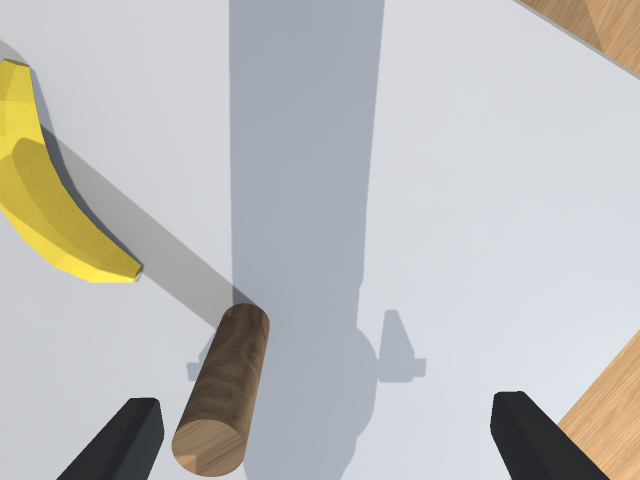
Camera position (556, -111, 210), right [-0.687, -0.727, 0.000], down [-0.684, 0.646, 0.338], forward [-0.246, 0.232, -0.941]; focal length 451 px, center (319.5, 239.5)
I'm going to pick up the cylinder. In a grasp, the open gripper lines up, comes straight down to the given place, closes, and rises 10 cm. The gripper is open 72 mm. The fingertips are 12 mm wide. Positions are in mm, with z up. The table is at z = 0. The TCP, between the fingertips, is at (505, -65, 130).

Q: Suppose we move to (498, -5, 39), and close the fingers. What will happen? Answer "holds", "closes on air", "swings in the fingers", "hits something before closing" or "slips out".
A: holds
